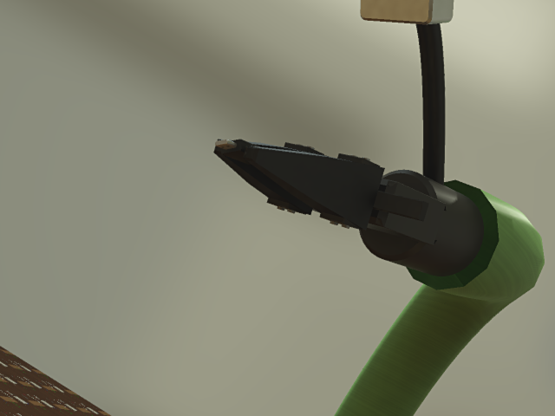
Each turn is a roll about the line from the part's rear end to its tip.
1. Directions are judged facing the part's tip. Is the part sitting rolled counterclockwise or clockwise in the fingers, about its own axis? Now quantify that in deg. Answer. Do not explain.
Counterclockwise, 18 deg
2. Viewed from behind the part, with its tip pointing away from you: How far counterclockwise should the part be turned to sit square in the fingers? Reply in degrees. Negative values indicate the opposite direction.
18
